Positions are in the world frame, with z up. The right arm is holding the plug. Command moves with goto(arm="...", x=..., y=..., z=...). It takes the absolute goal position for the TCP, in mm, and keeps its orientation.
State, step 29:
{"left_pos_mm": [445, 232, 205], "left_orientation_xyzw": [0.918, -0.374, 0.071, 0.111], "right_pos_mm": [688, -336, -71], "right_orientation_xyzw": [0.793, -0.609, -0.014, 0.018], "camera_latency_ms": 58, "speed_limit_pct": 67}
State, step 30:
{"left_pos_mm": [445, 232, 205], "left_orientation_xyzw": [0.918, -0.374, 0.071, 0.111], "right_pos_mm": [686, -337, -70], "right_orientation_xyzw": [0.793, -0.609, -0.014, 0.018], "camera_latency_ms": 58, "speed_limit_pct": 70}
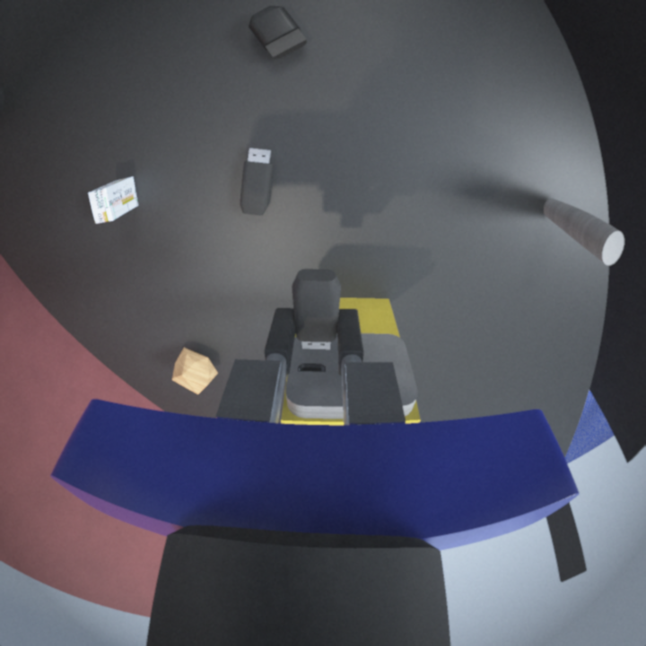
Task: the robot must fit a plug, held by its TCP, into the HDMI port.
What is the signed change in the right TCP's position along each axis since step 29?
[-2, -1, 1]
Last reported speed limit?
70%
